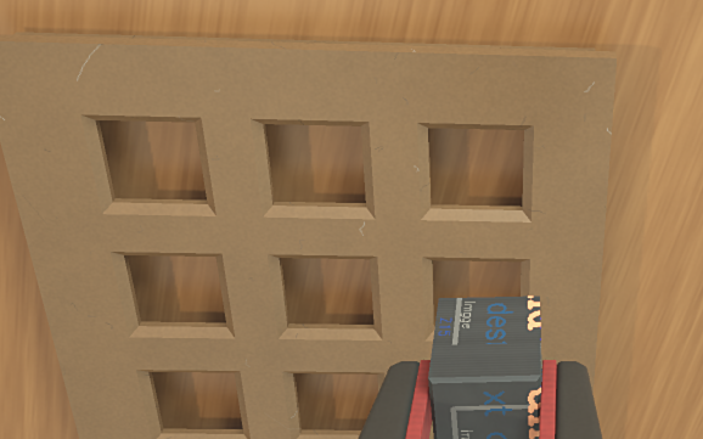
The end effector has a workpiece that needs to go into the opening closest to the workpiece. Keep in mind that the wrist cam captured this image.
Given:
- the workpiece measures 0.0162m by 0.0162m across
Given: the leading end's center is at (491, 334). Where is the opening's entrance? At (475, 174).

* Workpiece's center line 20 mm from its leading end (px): (486, 420)
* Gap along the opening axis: 40.6 mm

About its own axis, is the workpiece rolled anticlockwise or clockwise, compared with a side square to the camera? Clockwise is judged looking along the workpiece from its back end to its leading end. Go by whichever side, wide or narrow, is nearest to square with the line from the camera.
Anticlockwise

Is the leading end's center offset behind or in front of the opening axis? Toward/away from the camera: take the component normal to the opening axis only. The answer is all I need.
Behind

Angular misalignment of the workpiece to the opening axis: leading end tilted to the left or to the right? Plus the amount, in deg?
Right, 0.1°

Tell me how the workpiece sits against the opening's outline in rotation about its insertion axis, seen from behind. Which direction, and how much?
Counterclockwise, 2.7 degrees

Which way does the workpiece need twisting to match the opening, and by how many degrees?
Clockwise, 2.7°
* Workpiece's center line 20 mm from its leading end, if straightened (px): (486, 422)
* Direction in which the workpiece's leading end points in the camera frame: [-0.04, -0.49, 0.87]
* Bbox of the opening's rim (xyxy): [427, 131, 524, 214]
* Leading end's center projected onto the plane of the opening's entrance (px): (499, 201)
